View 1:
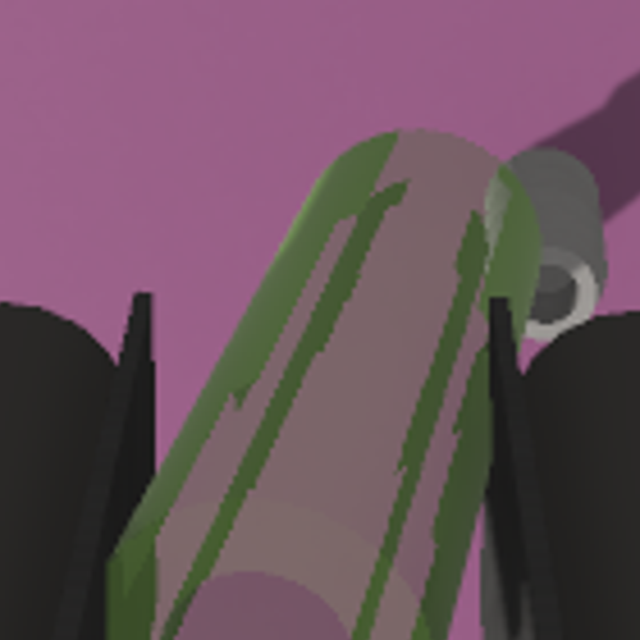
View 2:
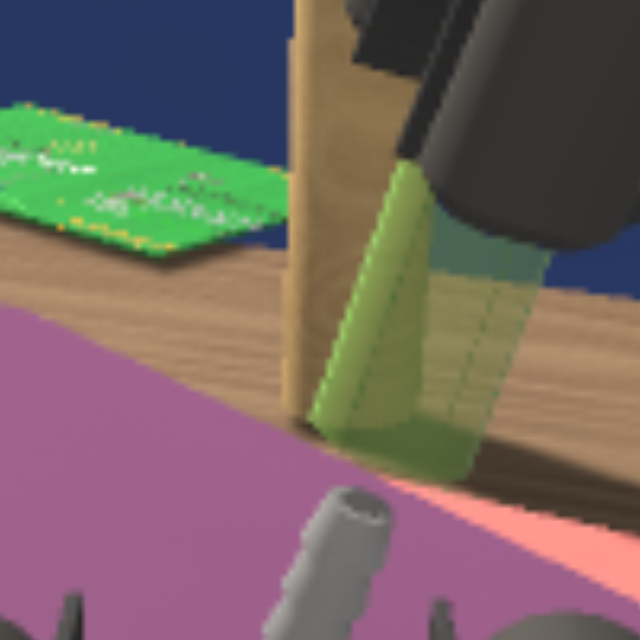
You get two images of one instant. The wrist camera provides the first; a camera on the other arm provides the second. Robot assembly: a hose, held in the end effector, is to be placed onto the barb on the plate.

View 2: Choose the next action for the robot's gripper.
Swing the hose's rear end 2 degrees to the right and 5 degrees toward the viewer, pivoting on its leading end. Move the hose 7.1 mm toward the viewer. Then guide it straight on.
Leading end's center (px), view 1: (420, 245)
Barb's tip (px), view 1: (547, 294)
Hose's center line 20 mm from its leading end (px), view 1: (365, 384)
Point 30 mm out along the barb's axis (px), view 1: (559, 526)
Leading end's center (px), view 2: (389, 445)
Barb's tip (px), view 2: (361, 504)
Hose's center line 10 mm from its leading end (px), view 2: (435, 319)
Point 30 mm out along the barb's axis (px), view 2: (522, 115)
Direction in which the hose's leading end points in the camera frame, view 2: [-0.30, 0.85, 0.43]
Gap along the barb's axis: 1.8 mm
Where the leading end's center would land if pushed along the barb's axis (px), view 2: (380, 467)
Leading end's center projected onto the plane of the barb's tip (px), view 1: (421, 235)
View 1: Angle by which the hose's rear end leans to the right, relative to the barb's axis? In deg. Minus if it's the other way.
-5
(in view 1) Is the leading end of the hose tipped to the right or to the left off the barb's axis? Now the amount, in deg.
5 degrees right
